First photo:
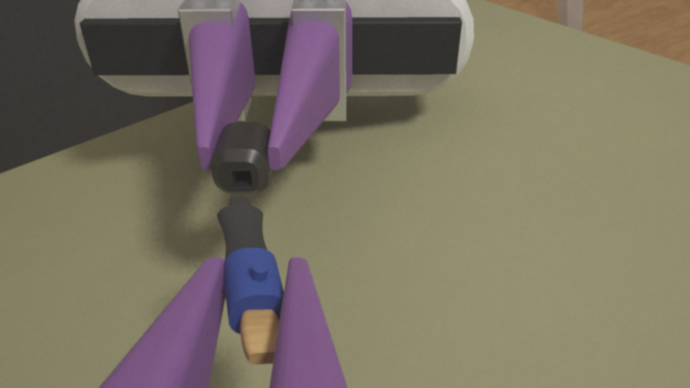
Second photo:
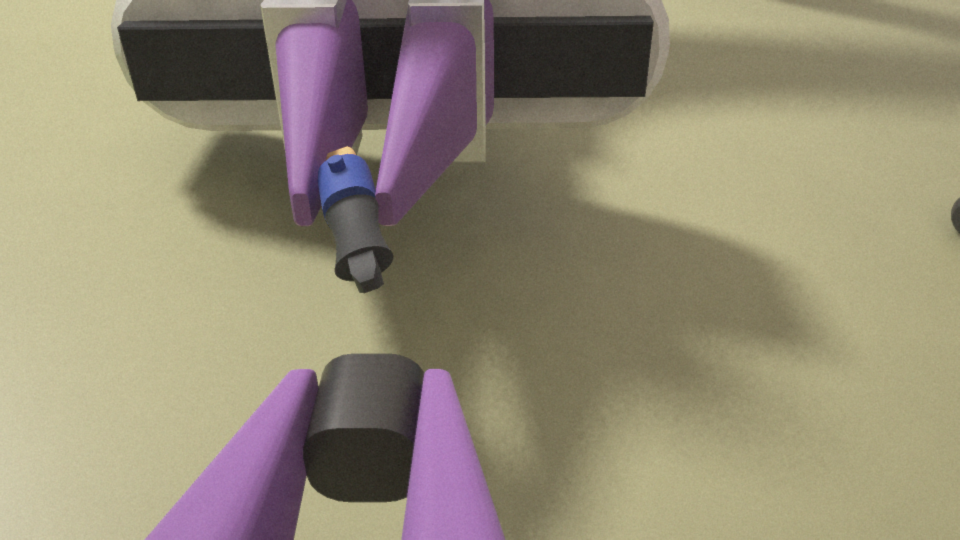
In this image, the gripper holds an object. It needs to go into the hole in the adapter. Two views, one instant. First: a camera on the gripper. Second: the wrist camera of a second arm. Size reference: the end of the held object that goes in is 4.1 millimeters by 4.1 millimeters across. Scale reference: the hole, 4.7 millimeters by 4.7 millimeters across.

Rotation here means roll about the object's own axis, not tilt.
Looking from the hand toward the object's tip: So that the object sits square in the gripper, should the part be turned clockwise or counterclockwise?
counterclockwise
